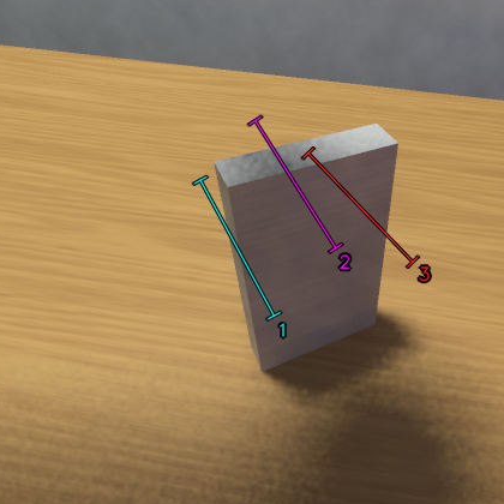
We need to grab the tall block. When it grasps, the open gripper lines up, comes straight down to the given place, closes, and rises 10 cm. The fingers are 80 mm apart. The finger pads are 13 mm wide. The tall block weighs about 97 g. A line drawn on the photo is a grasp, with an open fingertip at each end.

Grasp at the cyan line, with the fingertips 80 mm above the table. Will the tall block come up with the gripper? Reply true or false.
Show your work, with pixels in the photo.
Open fingertips: (200, 180) and (274, 315)
Way in: clear.
The fingers overlap it by 29 mm from their tips.
Width at the pads: 15 mm
Once gripped, the pads press on it head-on.
Weight: about 97 g
Center of mass: (312, 261), 30 mm horizontally from the middle of where it's gripped
The pads can hold that.
Answer: true
